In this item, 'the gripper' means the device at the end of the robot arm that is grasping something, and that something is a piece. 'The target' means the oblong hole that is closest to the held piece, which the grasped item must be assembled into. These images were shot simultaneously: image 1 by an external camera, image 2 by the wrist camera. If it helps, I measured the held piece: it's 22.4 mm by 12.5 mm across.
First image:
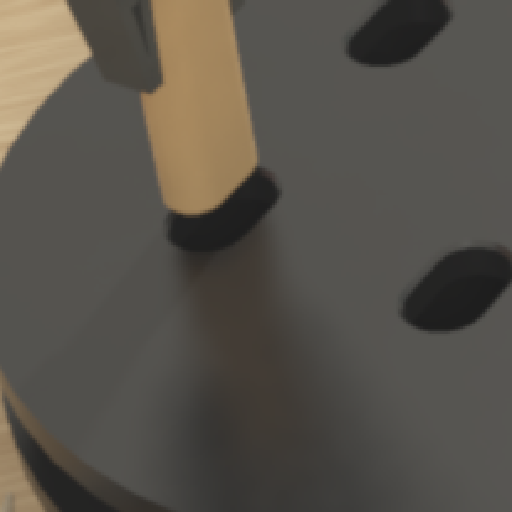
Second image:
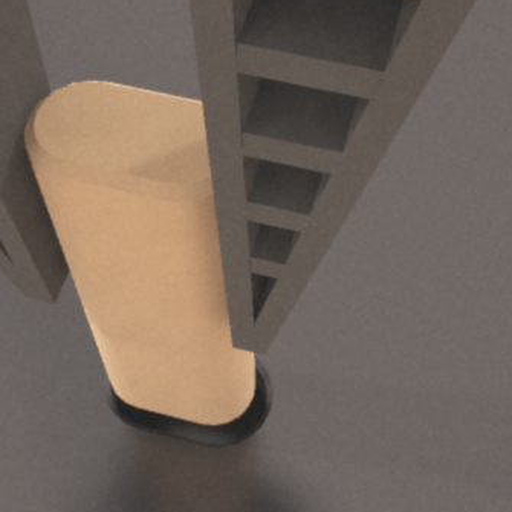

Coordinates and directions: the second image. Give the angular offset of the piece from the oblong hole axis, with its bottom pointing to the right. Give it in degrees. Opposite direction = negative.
0

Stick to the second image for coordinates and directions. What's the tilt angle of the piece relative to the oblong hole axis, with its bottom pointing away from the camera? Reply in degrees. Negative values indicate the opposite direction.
0

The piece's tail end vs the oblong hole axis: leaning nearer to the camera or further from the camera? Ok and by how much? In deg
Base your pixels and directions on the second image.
0°

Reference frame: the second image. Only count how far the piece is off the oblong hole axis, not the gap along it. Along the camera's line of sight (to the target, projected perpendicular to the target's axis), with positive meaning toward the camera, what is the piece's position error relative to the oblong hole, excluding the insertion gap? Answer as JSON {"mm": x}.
{"mm": 1.4}

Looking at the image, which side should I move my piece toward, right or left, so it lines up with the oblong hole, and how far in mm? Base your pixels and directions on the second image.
Right, 0.6 mm

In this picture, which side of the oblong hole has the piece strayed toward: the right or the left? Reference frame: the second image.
It has strayed toward the left.
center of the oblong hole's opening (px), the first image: [222, 208]
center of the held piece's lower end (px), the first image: [211, 182]
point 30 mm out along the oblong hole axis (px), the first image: [197, 82]
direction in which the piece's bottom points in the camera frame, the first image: [0.06, 0.67, 0.74]
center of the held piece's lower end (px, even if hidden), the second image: [182, 380]
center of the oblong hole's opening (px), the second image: [188, 386]
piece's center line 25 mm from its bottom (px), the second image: [167, 302]
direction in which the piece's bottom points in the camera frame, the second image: [0.00, 0.52, 0.85]
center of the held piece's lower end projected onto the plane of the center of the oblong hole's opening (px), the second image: [185, 395]
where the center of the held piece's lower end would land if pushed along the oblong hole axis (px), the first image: [215, 206]

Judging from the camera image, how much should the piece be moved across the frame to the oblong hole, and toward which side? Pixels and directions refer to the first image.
1.2 mm toward the right

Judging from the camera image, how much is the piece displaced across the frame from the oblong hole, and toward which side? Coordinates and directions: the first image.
1.2 mm toward the left
